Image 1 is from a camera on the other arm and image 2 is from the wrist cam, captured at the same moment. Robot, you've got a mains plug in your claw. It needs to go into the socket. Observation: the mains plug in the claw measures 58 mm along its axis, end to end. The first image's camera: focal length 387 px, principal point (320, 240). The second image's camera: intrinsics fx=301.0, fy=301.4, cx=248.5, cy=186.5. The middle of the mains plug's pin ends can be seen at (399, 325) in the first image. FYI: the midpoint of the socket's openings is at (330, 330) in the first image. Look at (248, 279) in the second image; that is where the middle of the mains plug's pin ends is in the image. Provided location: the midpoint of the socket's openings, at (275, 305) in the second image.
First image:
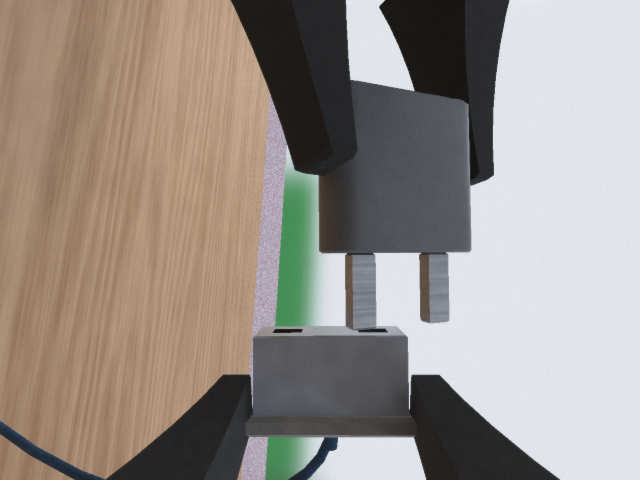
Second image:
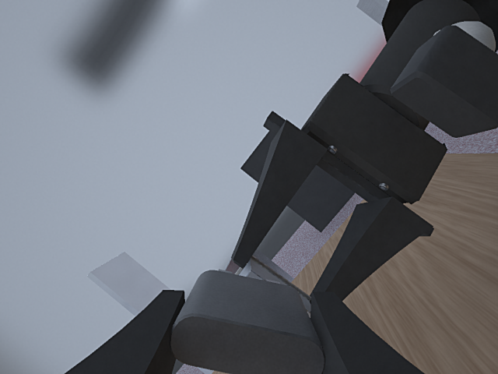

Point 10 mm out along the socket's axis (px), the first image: (329, 292)
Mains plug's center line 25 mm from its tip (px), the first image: (398, 226)
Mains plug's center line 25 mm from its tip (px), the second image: (248, 301)
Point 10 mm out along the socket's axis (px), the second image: (277, 315)
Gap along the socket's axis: 1.9 mm
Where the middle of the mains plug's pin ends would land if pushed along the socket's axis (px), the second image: (248, 278)
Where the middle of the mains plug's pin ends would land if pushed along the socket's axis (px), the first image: (399, 332)
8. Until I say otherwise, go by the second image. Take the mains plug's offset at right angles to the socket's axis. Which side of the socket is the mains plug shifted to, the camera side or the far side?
The camera side, 14.0 mm.
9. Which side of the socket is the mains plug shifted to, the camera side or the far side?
The camera side, 14.0 mm.
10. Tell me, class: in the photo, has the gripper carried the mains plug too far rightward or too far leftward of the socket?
It has carried it too far leftward.
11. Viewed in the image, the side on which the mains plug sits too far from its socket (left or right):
Left
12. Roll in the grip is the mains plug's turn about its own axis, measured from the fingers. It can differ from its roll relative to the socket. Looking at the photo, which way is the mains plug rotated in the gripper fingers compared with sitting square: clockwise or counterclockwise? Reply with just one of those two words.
clockwise
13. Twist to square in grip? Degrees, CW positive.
-11°
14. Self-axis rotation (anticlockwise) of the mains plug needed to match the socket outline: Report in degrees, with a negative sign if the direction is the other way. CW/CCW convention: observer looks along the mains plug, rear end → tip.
-24
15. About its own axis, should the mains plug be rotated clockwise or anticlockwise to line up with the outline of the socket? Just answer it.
Clockwise
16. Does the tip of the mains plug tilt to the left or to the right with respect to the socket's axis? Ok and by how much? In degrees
0°
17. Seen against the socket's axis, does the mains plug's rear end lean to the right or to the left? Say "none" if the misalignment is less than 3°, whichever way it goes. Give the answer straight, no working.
none
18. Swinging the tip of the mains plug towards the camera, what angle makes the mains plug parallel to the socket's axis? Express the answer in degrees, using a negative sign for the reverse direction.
0
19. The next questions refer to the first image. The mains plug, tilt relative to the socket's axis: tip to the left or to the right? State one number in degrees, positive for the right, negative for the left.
0
